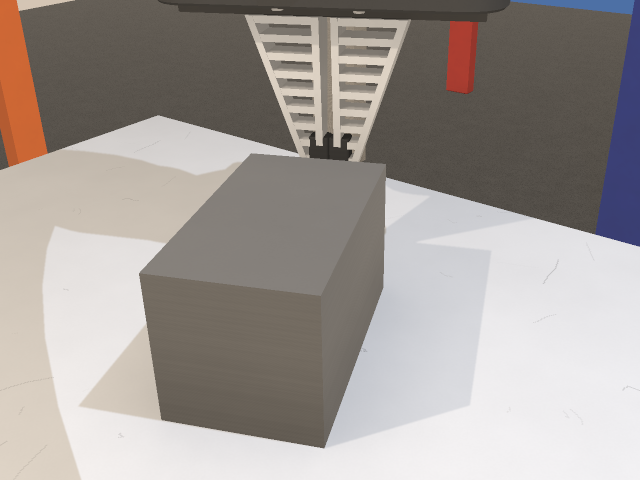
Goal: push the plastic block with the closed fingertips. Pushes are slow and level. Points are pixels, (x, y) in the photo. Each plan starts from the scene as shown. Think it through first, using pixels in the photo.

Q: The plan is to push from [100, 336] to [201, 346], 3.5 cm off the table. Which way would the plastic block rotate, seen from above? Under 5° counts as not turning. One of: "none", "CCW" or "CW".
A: Center of mass: [282, 281]
Looking along the push, its line passes 5.3 cm right of the center of mass.
Pushing on the right turns it counterclockwise.
Answer: CCW

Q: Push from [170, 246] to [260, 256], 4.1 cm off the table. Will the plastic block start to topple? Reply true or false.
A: Center of mass: [282, 281]
The push is 4.1 cm up, and the edge of the base is 3.1 cm past the center of mass.
Tipping takes table friction over about 0.8, and most tables have less.
Answer: false
